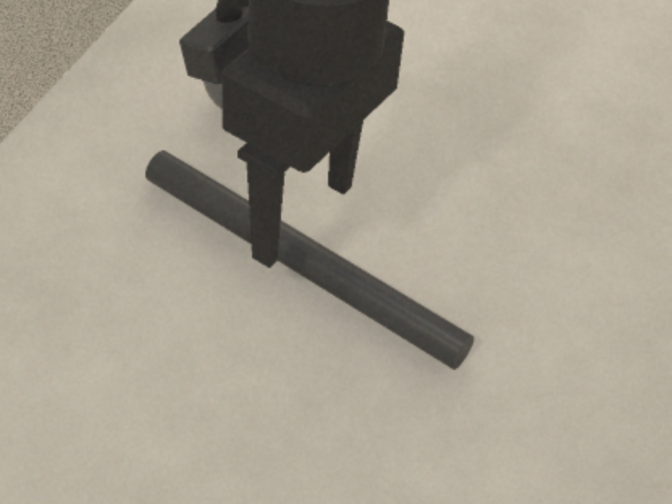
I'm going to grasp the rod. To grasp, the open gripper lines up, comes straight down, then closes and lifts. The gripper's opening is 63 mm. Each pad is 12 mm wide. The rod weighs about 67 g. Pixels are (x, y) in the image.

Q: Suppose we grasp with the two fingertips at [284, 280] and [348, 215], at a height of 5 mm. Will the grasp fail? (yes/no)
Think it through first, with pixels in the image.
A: Way in: clear.
The fingers overlap it by 16 mm from their tips.
Width at the pads: 20 mm
Once gripped, the pads press on it head-on.
Weight: about 67 g
Center of mass: [300, 253], 2 mm horizontally from the middle of where it's gripped
The pads can hold that.
Answer: no
